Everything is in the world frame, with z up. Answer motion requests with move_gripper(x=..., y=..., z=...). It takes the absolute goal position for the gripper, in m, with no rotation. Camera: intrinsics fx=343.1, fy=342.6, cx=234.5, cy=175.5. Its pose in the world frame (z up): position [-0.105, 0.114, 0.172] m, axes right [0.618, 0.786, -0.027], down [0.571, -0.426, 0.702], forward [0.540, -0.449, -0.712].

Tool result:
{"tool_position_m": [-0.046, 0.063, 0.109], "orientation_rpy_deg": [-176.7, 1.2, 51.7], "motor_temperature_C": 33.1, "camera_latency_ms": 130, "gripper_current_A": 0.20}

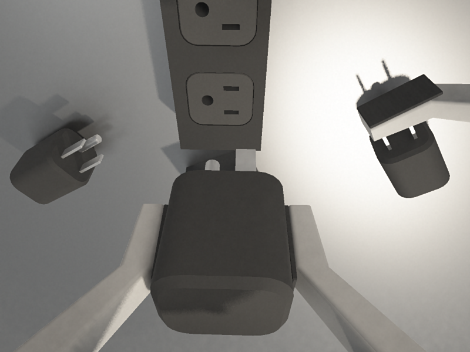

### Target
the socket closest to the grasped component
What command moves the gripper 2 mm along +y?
move_gripper(x=-0.046, y=0.065, z=0.109)
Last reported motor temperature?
33.1 C
